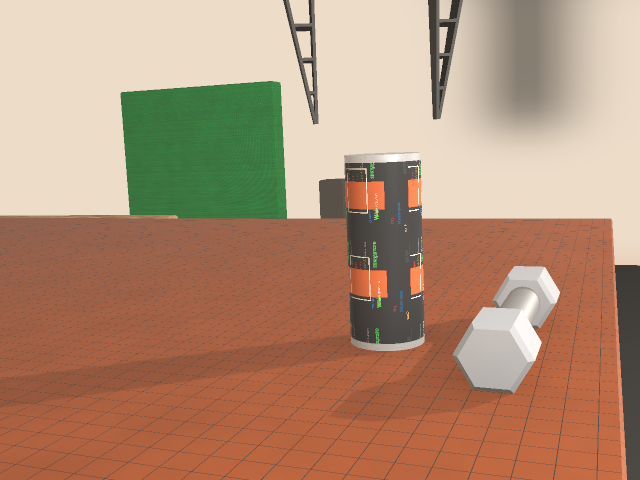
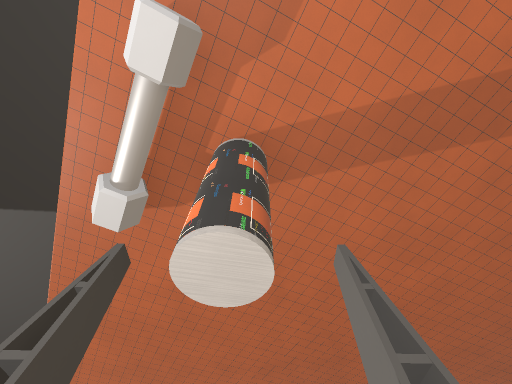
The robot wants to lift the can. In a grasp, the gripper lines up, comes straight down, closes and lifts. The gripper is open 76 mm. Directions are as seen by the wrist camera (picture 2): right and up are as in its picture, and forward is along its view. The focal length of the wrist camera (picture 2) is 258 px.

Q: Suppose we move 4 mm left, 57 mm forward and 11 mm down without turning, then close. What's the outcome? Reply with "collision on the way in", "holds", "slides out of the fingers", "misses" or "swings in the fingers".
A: holds

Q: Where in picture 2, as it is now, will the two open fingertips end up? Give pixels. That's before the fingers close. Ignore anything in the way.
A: (168, 249) and (297, 250)

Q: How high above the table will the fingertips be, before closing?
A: 112 mm
